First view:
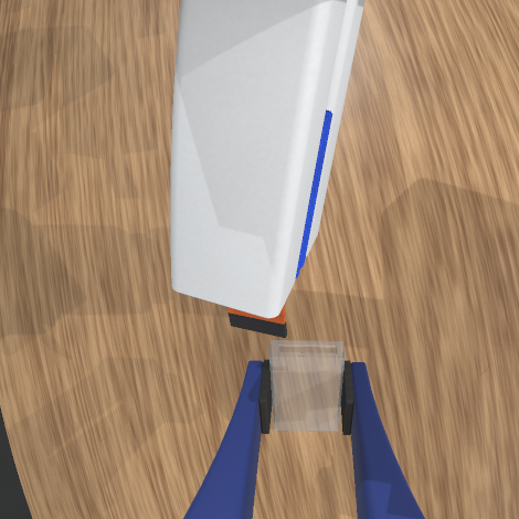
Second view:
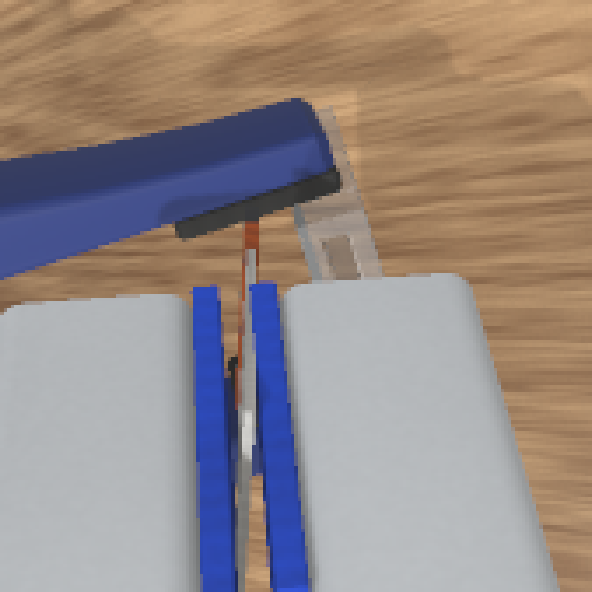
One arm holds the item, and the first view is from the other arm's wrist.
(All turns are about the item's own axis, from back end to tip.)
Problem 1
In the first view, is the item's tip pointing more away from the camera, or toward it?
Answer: Away
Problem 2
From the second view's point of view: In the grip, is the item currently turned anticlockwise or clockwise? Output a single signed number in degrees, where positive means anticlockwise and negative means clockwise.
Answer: -6
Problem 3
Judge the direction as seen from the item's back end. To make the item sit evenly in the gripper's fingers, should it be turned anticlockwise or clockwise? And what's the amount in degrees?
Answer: Anticlockwise, 6°
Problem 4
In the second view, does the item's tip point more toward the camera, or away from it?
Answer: Away
